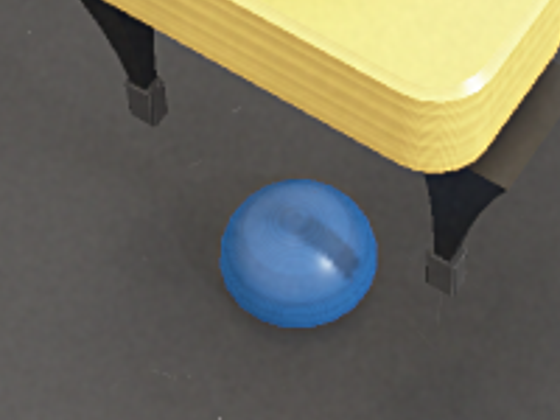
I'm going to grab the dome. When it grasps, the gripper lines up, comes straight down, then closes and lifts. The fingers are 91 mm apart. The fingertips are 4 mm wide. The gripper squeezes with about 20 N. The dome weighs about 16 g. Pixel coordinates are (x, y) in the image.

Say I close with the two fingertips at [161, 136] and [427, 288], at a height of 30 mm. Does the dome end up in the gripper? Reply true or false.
false
